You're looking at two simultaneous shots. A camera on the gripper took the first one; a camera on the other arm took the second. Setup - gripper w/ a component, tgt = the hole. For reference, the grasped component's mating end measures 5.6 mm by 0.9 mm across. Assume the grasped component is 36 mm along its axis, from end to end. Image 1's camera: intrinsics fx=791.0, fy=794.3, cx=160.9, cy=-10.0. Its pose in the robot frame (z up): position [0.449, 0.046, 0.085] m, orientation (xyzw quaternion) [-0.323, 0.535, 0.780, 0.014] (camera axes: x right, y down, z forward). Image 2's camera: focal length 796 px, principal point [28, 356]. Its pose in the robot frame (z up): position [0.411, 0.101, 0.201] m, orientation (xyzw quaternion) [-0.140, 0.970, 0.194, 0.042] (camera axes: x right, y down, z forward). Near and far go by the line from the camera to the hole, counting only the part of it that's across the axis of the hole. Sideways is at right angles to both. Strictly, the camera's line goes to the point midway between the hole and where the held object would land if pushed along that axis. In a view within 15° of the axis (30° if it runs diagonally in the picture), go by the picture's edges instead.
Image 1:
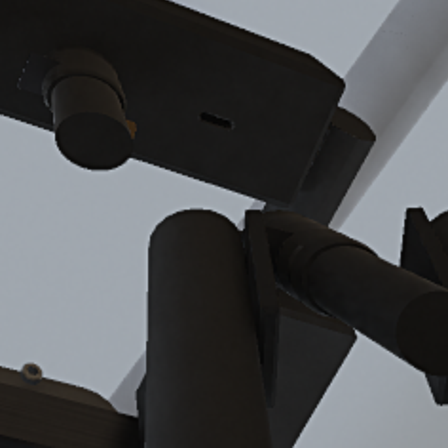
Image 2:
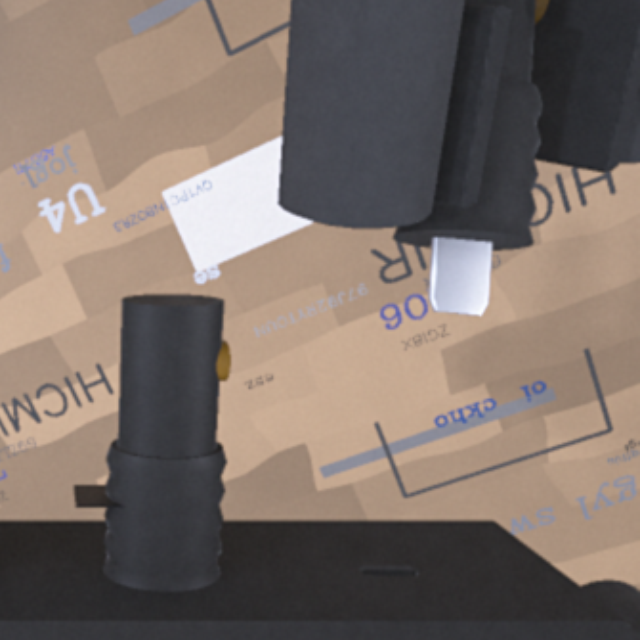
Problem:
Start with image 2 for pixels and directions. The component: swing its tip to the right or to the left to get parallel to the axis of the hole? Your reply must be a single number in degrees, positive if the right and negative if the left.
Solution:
-3
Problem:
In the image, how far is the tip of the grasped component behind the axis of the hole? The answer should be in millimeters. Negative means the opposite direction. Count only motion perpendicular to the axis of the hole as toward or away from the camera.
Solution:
-3.8
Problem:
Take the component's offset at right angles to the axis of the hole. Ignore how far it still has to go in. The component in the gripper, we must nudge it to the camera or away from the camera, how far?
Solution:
Away from the camera, 3.8 mm.
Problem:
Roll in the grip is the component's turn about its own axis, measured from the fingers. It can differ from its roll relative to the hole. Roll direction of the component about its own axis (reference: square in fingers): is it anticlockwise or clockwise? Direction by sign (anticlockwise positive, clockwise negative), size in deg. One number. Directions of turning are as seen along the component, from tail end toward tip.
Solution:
-19
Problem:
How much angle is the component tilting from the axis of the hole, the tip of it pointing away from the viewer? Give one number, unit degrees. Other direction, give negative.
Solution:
-16
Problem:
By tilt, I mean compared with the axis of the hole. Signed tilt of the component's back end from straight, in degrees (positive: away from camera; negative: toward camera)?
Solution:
+16°
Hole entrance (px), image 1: [216, 121]
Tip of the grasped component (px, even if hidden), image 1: [259, 232]
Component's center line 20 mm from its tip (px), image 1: [344, 279]
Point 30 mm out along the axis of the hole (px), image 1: [270, 203]
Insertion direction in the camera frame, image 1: [-0.16, -0.19, 0.97]
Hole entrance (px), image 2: [390, 570]
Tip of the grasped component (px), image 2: [457, 313]
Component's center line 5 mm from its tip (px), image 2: [460, 259]
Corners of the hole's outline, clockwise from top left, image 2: [360, 567], [414, 567], [420, 573], [365, 573]
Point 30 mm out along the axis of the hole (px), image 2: [422, 288]
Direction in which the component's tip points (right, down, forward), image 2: [-0.09, 1.00, -0.04]
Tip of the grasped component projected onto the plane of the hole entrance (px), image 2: [421, 594]
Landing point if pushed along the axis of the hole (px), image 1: [210, 149]
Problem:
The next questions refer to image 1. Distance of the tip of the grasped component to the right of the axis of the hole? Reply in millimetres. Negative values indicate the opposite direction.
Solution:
-1.0
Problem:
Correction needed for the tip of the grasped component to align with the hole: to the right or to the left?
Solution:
Right
